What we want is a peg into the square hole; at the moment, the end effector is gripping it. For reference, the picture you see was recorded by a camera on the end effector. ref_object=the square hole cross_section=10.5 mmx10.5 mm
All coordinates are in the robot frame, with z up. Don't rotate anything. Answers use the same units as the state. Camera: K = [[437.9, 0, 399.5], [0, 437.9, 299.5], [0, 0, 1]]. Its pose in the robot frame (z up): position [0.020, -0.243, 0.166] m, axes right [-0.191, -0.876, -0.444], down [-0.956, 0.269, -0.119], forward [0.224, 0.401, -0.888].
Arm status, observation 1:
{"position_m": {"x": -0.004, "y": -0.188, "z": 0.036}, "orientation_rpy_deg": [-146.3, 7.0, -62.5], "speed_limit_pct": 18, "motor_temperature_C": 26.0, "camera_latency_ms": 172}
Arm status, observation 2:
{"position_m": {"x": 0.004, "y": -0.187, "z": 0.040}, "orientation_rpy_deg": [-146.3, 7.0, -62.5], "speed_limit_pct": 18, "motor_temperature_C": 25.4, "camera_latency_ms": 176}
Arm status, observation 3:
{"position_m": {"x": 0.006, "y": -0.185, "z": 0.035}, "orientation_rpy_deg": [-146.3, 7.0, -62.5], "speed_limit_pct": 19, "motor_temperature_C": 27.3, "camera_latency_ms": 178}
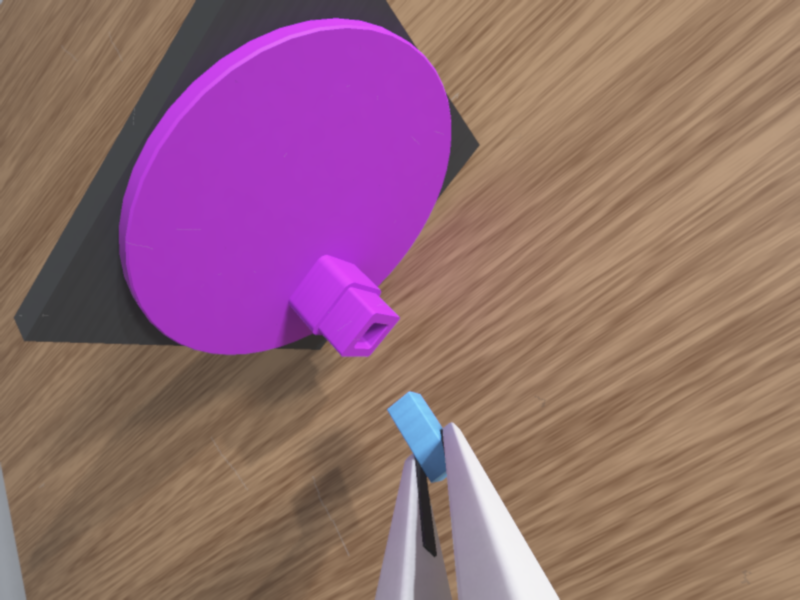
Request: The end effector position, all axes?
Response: {"x": 0.006, "y": -0.185, "z": 0.035}
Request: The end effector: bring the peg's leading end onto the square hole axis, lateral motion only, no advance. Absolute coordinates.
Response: {"x": 0.011, "y": -0.192, "z": 0.037}
